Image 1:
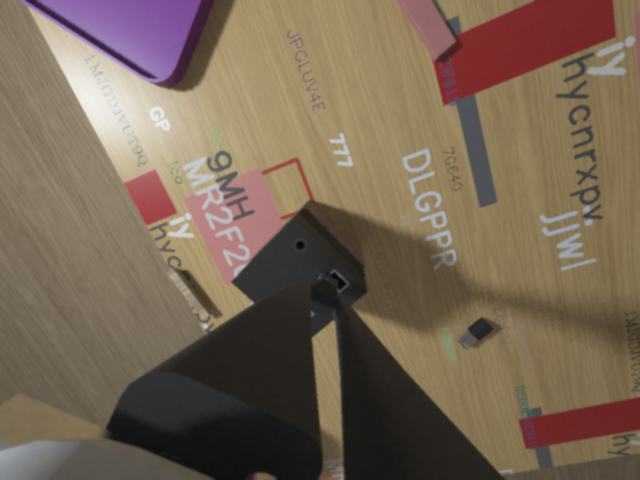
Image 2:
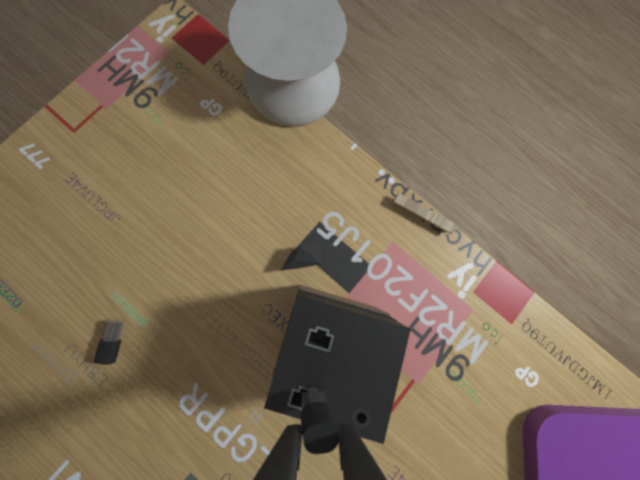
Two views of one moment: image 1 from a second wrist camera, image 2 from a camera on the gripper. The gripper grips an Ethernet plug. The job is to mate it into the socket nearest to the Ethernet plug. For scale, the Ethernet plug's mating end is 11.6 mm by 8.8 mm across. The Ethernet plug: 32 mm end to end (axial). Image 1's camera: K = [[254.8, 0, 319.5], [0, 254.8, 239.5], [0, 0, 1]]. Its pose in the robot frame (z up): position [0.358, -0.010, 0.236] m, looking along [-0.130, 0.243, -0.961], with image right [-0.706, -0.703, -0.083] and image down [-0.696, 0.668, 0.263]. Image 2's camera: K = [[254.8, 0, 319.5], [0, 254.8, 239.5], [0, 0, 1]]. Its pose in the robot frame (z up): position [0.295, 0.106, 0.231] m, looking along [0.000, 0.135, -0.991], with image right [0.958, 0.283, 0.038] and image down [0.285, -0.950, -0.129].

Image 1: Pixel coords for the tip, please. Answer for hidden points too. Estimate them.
(328, 280)
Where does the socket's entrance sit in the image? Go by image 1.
(337, 281)
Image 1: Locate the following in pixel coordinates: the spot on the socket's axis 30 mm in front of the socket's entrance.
(336, 304)
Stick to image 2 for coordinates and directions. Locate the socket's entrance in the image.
(302, 400)
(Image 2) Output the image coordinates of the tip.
(312, 398)
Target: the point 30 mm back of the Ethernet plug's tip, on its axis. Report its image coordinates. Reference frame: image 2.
(320, 434)
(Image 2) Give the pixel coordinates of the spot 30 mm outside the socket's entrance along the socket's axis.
(300, 436)
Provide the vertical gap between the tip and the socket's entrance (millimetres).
1.7 mm
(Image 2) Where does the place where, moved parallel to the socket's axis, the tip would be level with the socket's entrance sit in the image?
(312, 396)
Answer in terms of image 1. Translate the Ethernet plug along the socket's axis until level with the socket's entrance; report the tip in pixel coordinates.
(328, 279)
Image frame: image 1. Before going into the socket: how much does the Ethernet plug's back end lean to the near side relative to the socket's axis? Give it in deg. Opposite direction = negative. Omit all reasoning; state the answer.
3.5
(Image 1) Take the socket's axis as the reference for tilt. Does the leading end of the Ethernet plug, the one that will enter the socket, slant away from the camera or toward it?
away
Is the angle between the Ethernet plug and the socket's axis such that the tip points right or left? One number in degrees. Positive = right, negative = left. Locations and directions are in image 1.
4.6
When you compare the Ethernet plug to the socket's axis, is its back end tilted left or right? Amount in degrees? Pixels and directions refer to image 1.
Left, 4.6 degrees
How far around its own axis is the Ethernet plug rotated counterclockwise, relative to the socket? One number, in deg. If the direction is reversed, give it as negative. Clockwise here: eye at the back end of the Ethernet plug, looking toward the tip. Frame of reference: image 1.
16.6
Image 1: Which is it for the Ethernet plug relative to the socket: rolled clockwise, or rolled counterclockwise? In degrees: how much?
Counterclockwise, 16.6 degrees
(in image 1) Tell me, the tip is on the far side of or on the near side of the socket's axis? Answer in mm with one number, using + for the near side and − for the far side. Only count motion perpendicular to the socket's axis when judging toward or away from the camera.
0.5
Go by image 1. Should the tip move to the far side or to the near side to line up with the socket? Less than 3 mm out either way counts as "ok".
ok
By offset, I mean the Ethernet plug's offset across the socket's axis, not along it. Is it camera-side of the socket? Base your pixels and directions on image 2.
Yes.
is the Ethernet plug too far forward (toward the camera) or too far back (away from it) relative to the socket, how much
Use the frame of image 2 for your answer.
too far forward, 2.0 mm
